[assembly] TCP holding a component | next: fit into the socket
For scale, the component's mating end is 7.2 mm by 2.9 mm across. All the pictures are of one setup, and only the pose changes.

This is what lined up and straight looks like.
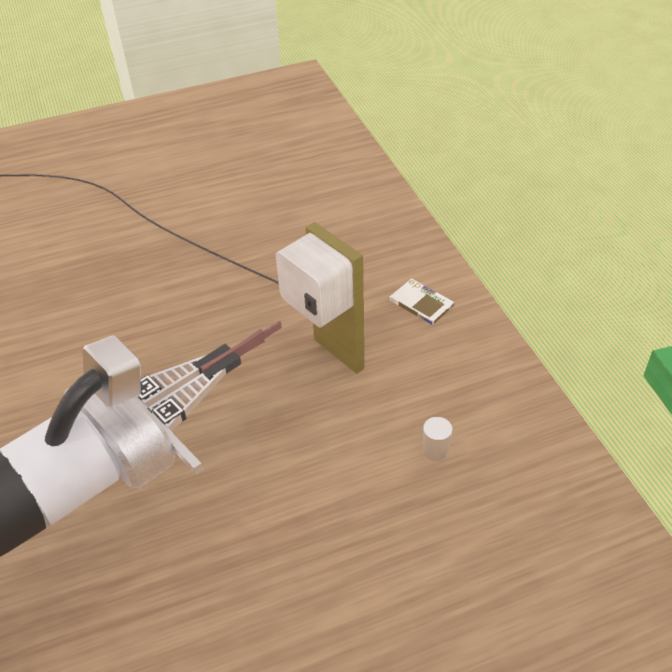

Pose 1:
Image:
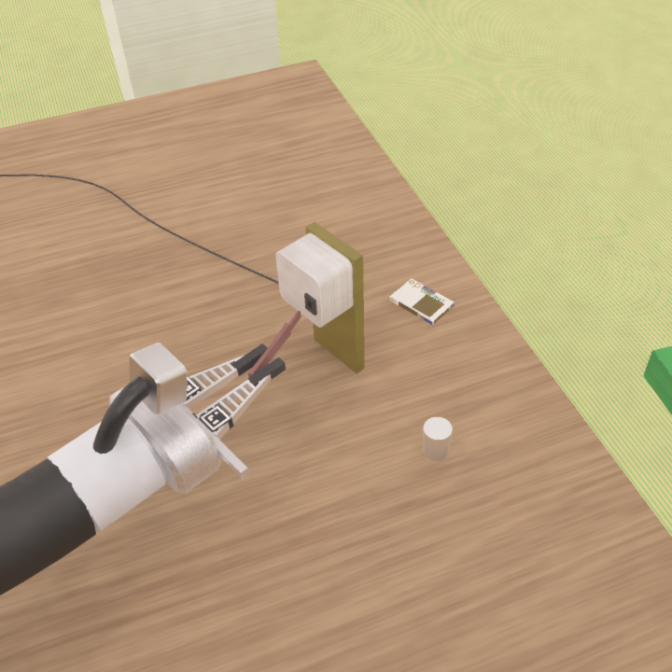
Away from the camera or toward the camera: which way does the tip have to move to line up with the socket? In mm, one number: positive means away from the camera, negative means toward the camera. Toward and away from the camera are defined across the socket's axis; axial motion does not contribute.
-2
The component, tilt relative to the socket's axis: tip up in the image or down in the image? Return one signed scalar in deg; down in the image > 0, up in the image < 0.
-17
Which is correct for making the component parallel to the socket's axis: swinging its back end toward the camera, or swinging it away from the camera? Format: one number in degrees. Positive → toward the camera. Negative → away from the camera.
-12
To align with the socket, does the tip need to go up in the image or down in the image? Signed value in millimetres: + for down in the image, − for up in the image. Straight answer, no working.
-1
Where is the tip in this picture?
[299, 313]
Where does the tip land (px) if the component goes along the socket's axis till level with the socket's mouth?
[309, 306]

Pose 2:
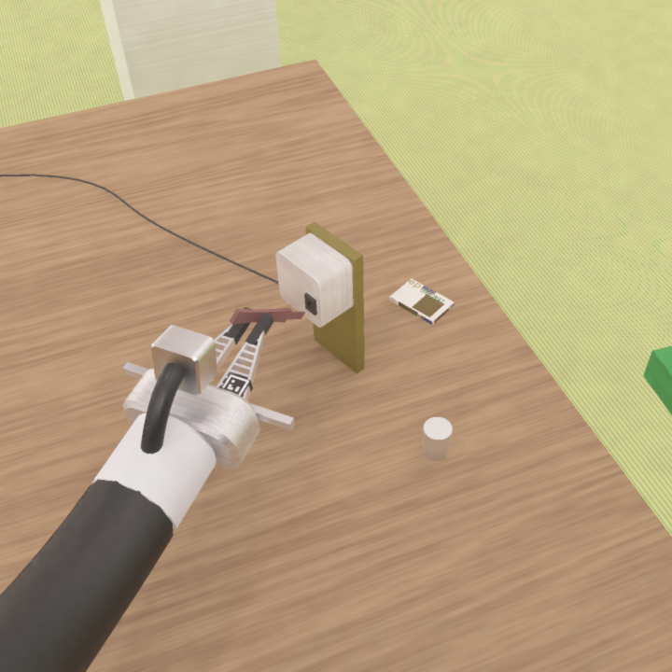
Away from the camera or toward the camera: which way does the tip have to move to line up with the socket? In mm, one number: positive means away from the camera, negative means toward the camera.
-3
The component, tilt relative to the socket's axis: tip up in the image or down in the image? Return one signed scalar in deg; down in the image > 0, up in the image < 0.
21
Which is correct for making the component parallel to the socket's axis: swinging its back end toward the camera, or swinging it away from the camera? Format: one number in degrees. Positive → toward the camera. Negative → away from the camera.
-27
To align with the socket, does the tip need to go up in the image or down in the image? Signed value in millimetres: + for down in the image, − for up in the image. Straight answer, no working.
-3
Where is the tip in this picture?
[302, 314]
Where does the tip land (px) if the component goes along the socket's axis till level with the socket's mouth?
[310, 309]

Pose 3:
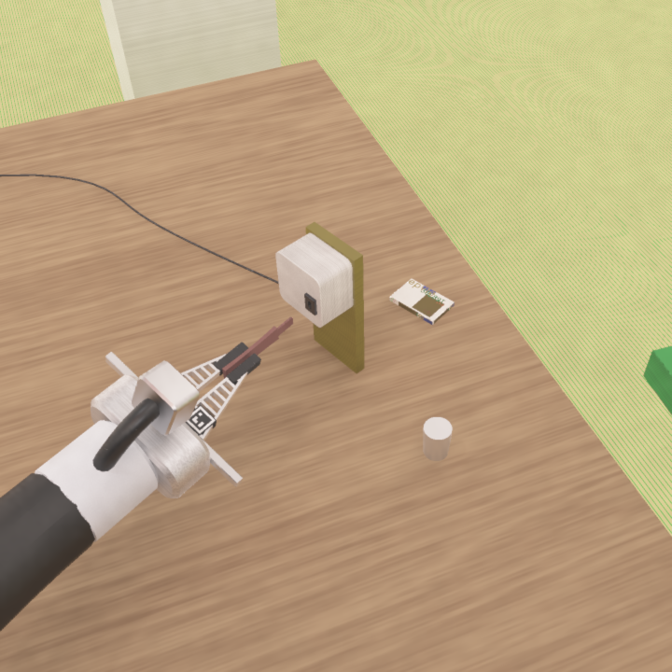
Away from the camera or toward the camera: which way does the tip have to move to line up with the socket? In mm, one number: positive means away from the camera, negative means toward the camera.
-3
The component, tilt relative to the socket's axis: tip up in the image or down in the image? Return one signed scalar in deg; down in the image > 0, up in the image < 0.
-6
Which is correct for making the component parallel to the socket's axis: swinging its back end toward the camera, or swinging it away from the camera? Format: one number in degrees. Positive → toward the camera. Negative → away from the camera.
-5
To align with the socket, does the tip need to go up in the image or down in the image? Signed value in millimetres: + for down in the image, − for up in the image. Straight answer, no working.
-2
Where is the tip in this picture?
[291, 319]
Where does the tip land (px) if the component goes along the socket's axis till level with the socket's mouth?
[309, 308]

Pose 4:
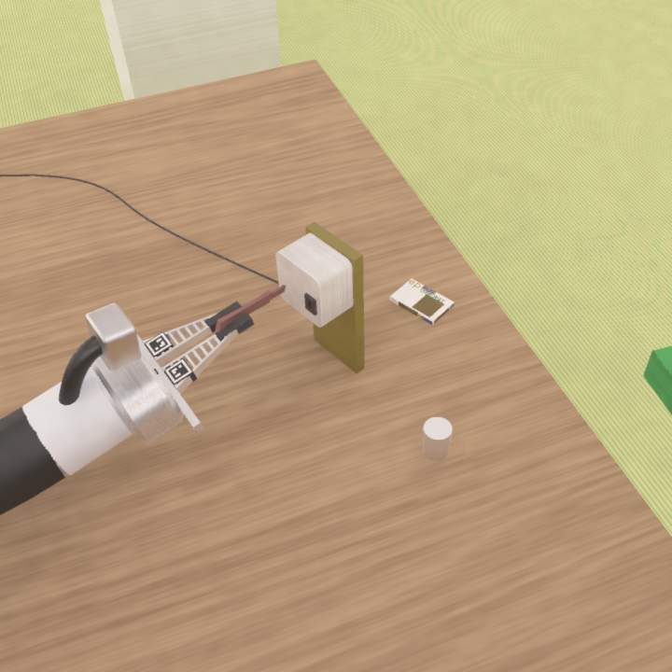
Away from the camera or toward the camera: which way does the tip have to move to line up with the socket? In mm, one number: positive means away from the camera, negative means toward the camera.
-18
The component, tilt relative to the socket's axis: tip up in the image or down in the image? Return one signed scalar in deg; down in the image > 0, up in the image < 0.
1
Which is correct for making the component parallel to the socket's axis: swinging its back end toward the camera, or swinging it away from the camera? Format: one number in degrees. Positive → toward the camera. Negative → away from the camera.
-13
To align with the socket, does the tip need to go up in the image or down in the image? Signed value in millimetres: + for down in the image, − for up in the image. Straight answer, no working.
22
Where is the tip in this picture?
[283, 287]
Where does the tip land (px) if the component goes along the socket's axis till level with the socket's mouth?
[285, 286]

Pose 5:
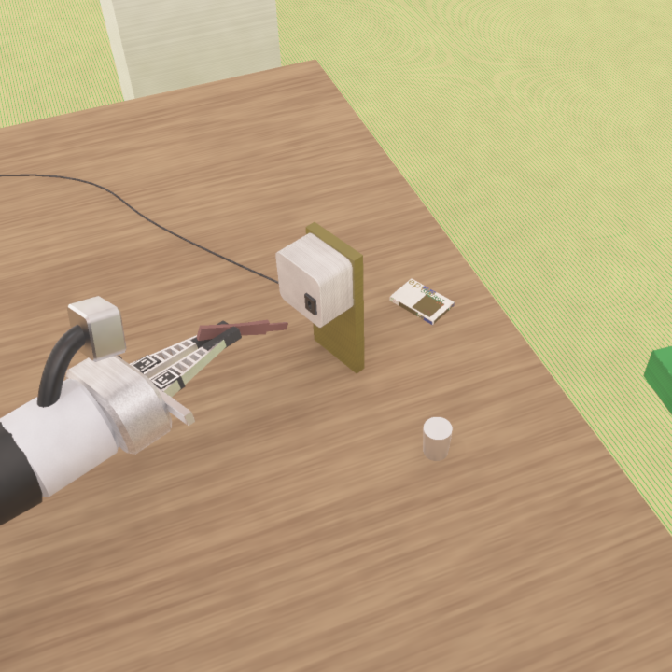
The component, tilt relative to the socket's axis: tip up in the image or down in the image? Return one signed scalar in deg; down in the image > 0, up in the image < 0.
24
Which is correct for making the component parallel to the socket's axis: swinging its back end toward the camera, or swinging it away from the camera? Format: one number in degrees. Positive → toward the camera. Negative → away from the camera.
-8
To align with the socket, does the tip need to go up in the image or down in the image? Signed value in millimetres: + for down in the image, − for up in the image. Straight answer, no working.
-4
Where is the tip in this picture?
[286, 325]
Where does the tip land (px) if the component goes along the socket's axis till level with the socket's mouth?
[311, 309]

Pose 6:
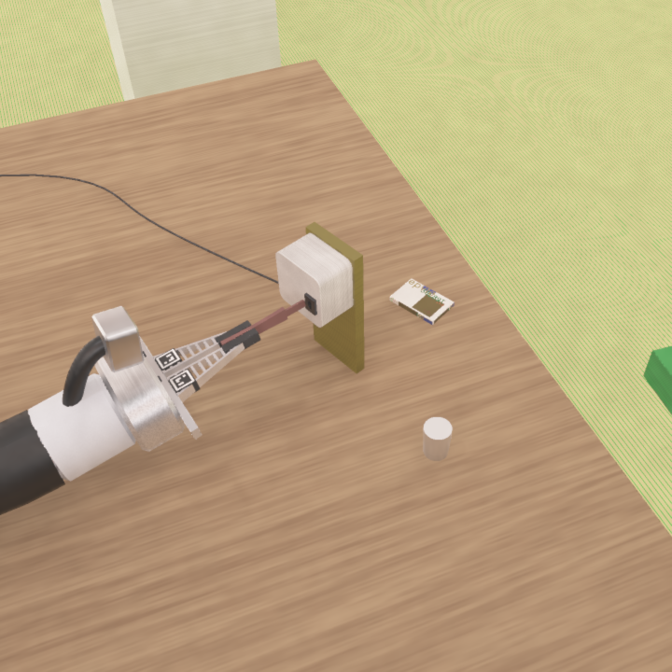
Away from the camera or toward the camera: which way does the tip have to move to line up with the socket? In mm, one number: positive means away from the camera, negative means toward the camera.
-1
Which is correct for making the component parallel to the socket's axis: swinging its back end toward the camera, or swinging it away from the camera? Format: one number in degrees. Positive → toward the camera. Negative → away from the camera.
13
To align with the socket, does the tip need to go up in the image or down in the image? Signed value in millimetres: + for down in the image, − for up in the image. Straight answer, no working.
4
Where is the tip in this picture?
[304, 302]
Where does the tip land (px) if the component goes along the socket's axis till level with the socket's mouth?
[306, 300]

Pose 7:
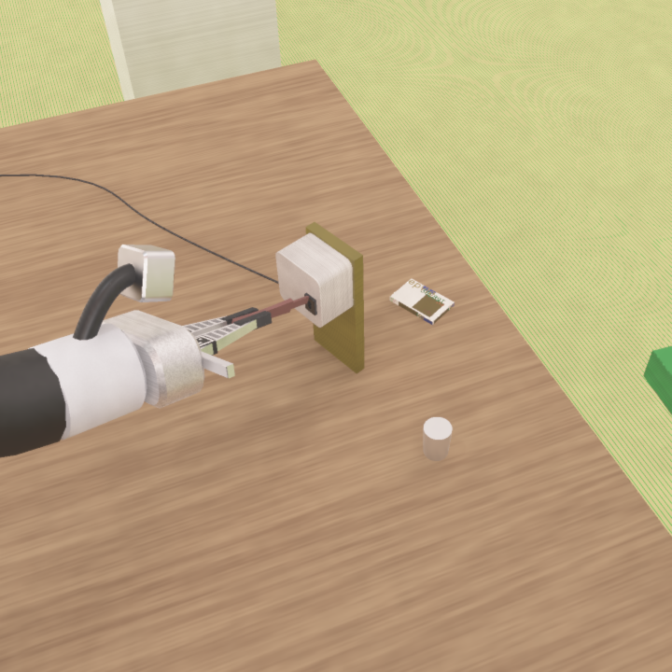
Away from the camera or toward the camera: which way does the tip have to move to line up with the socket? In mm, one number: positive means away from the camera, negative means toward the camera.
5
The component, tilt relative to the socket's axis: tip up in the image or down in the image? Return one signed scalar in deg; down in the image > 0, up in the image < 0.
10
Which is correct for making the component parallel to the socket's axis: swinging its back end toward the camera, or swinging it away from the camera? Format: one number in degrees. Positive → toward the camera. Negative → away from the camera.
-12
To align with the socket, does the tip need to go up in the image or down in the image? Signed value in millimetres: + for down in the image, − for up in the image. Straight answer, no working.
5
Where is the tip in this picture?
[307, 298]
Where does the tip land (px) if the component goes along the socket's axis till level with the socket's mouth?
[308, 298]
